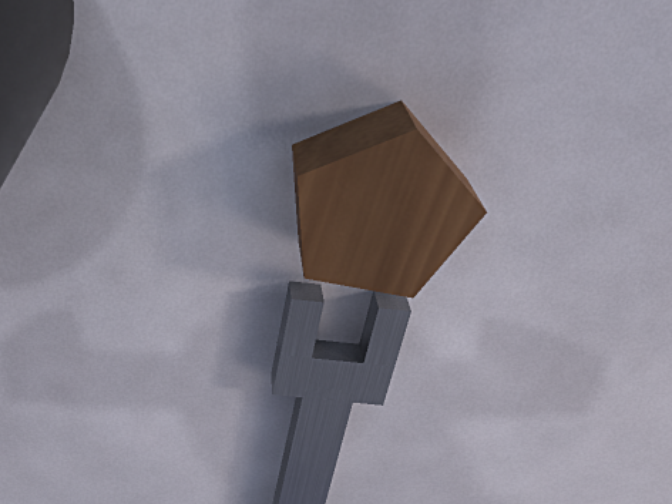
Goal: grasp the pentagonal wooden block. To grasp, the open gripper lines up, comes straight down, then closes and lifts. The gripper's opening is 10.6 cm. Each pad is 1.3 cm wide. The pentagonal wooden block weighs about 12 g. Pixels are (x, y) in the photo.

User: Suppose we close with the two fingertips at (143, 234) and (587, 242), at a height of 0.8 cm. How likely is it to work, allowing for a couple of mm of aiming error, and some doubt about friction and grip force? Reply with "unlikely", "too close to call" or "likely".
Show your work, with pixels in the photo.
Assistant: Way in: clear.
The fingers overlap it by 0.9 cm from their tips.
Width at the pads: 3.6 cm
Once gripped, the pads press on it about 20° from head-on.
Weight: about 12 g
Center of mass: (376, 204), 1.0 cm horizontally from the middle of where it's gripped
The pads can hold that.
Answer: likely
